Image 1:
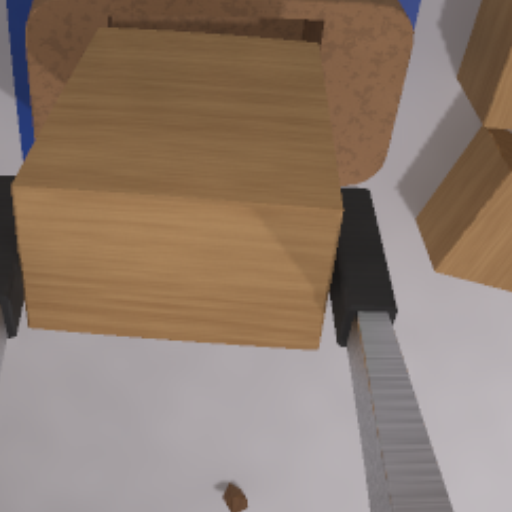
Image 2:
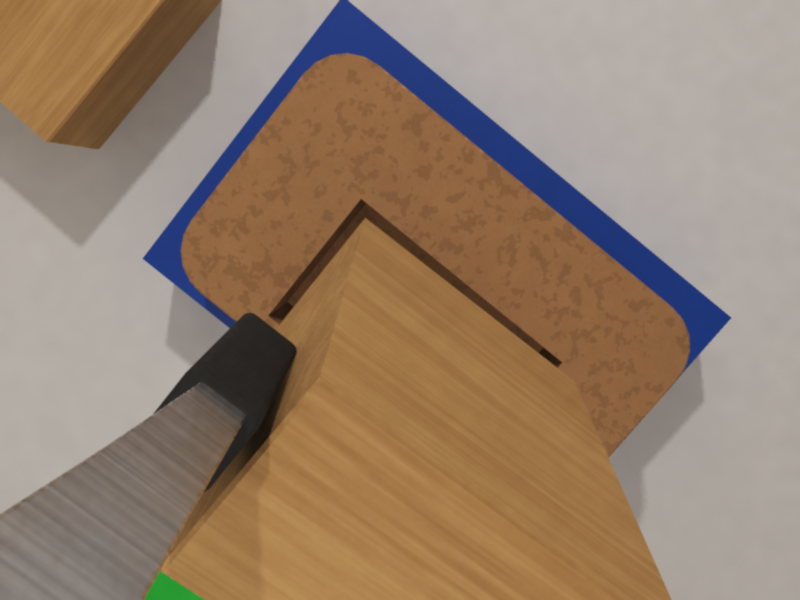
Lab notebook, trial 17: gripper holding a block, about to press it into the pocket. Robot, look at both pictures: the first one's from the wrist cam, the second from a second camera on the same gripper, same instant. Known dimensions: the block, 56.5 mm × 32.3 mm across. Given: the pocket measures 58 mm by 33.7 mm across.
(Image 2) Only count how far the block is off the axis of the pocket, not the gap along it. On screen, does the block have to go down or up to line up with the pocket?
Up
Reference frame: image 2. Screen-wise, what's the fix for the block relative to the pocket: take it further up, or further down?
Take it further up on the screen.
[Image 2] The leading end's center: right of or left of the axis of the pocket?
right
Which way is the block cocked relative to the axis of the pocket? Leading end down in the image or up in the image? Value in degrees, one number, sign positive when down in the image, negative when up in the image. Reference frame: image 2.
-11
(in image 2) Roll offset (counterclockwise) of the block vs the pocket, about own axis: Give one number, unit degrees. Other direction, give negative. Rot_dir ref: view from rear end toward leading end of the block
0
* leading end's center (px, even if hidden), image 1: [204, 89]
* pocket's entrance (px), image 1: [213, 70]
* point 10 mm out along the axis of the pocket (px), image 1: [215, 89]
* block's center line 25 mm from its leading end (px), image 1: [197, 132]
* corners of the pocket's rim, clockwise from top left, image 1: [107, 15], [324, 20], [308, 121], [109, 120]
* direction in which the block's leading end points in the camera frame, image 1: [0.00, -0.59, 0.80]
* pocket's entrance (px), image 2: [414, 339]
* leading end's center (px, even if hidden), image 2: [423, 356]
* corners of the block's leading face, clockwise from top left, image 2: [366, 221], [569, 380], [475, 479], [275, 333]
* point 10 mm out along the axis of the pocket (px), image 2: [413, 346]
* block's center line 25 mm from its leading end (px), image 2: [424, 408]
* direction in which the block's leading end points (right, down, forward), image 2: [0.02, -0.31, 0.95]
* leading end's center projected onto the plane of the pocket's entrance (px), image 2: [424, 348]
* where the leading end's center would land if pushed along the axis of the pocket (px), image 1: [202, 69]
